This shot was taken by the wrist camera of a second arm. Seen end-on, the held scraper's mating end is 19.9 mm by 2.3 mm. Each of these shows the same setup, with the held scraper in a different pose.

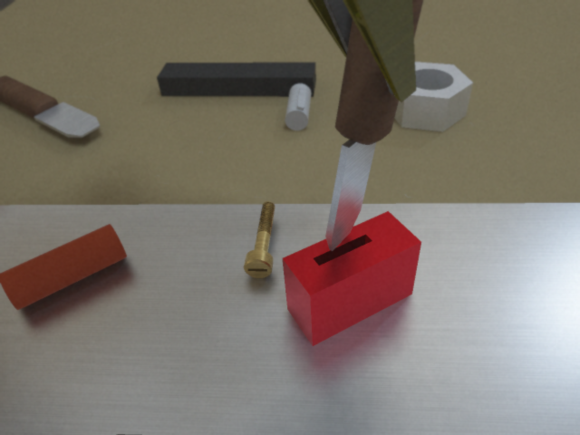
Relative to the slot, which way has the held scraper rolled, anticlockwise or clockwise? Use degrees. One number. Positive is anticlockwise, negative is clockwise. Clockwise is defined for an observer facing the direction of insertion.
27
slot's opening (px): [343, 249]

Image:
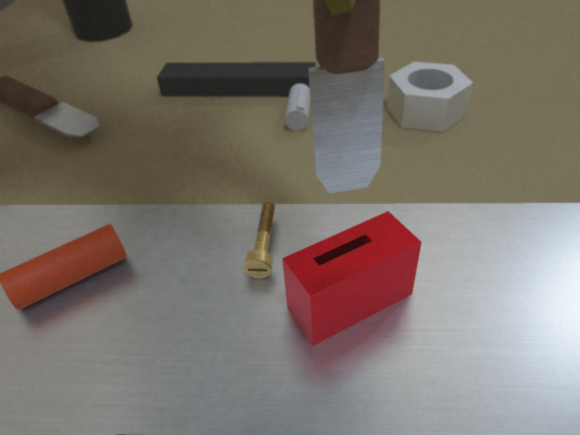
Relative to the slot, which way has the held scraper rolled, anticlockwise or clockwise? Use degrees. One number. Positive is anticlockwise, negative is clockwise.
-20
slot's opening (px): [343, 249]
